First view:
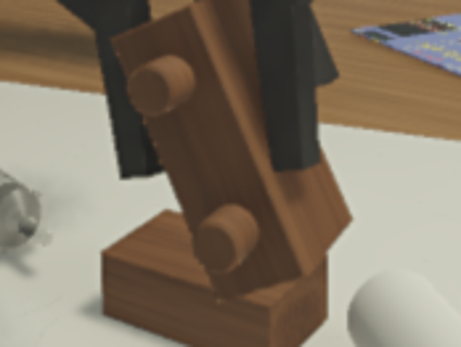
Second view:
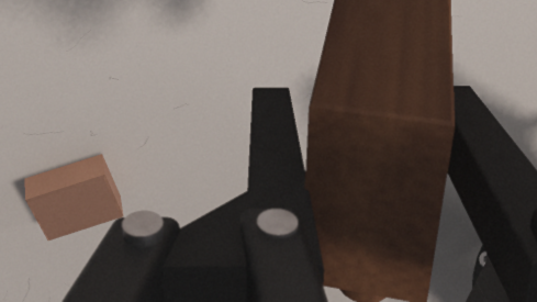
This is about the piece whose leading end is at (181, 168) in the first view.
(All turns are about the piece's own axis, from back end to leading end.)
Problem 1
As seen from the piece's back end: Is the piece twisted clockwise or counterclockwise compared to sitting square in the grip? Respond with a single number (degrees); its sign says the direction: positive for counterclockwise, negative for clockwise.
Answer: -14
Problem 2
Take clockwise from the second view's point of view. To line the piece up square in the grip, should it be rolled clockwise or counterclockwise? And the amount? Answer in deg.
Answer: counterclockwise, 14°
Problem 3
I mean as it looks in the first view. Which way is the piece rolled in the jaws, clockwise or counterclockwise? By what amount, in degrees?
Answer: counterclockwise, 14°
